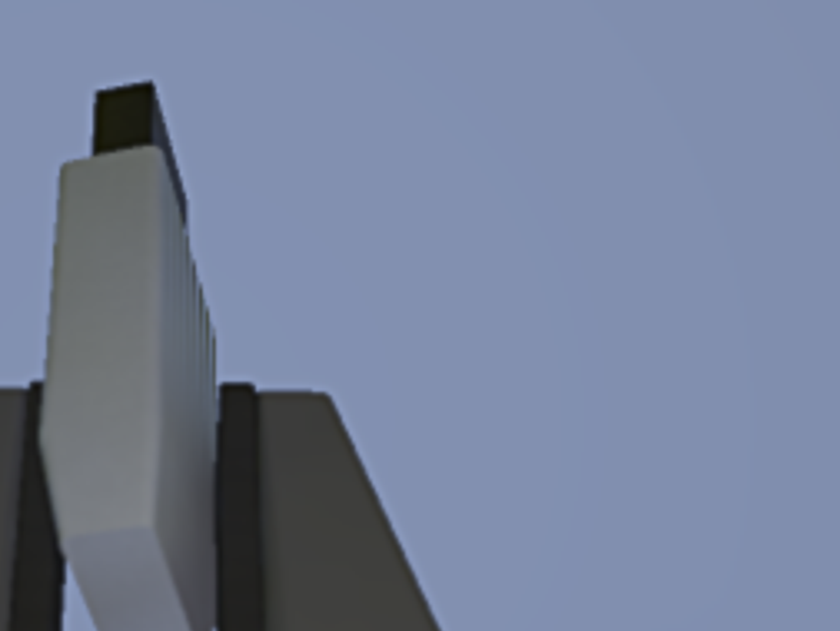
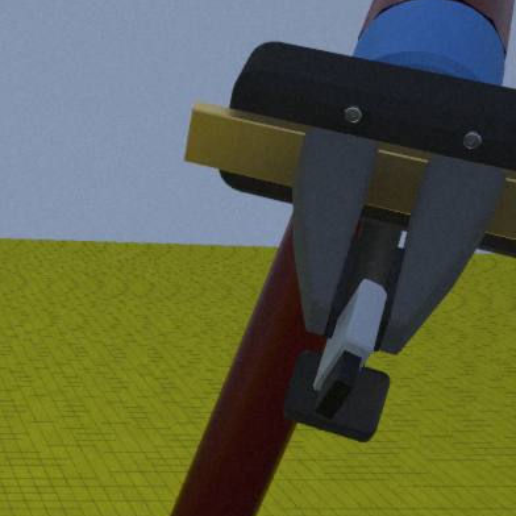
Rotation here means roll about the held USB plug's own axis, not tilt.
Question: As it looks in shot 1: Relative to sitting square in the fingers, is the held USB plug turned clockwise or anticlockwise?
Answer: Anticlockwise

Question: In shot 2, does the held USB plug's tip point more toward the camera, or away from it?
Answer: Toward

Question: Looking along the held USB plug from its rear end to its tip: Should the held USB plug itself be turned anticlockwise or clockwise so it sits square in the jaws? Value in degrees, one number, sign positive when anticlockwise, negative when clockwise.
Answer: -13
